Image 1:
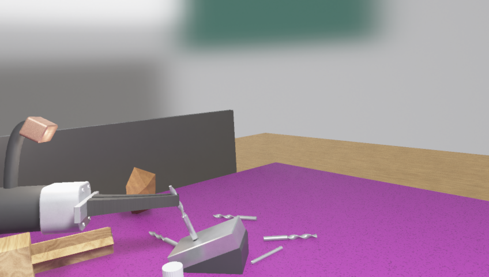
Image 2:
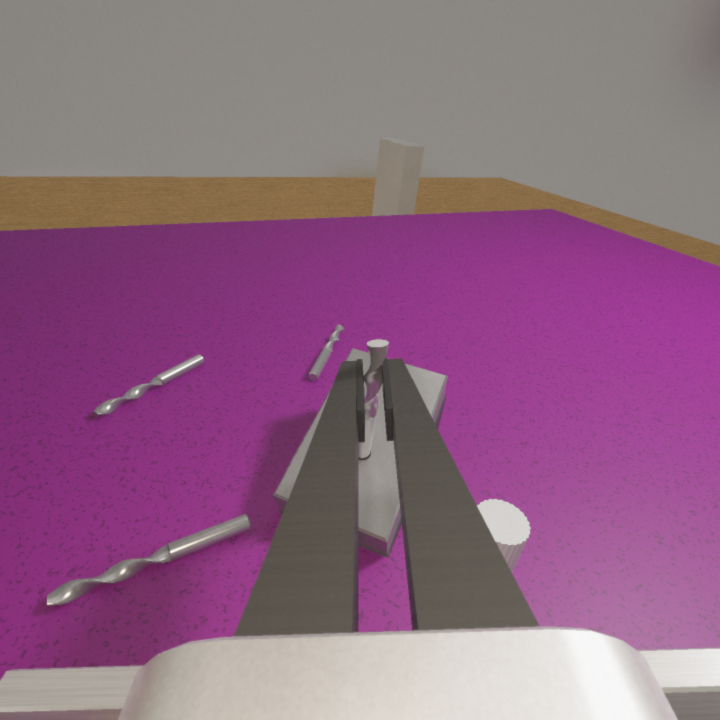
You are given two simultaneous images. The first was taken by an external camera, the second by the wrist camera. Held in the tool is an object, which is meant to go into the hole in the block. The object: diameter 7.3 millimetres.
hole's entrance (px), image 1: (195, 239)
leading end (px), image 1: (195, 238)
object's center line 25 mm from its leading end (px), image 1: (187, 221)
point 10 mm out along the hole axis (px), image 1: (192, 232)
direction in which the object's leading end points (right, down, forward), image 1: [0.38, 0.90, 0.20]
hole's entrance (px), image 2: (362, 452)
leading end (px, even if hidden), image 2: (362, 451)
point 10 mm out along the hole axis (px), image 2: (361, 442)
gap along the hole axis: 1.6 mm
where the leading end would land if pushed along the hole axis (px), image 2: (362, 452)
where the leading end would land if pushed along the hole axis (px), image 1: (195, 239)
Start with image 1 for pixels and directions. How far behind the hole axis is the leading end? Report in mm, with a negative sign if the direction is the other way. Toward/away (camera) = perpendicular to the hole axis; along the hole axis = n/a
0.1
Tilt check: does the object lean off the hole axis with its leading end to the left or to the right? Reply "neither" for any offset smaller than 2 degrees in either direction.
neither
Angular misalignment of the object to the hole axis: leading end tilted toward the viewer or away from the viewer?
away
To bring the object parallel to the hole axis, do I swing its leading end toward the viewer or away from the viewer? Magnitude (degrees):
toward, 7 degrees
